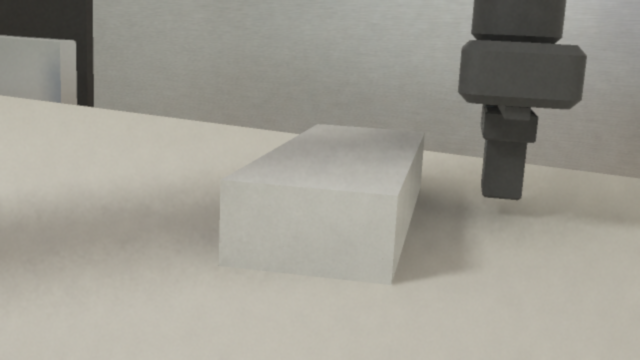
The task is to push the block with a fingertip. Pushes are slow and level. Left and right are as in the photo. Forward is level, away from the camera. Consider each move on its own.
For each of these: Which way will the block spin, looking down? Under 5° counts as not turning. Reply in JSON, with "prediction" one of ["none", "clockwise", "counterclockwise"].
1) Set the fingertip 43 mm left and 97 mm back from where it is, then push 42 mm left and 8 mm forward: {"prediction": "clockwise"}
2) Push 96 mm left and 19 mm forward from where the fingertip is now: {"prediction": "counterclockwise"}
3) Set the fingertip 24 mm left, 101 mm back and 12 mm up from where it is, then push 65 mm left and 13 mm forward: {"prediction": "clockwise"}
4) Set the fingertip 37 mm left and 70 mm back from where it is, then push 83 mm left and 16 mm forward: {"prediction": "clockwise"}
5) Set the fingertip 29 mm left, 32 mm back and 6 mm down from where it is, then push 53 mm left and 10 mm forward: {"prediction": "none"}
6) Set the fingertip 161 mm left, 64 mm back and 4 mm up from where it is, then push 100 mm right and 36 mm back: {"prediction": "counterclockwise"}
